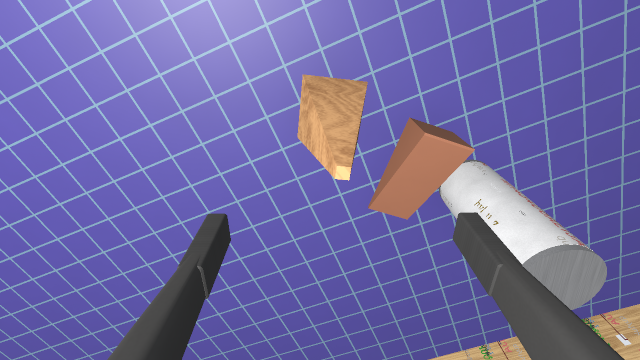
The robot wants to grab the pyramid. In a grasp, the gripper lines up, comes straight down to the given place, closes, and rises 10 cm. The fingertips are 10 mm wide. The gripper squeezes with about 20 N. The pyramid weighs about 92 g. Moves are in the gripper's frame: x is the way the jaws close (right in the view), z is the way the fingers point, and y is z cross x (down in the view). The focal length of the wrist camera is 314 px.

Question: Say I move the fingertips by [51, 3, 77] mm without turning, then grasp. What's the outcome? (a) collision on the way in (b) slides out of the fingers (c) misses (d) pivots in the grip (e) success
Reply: a
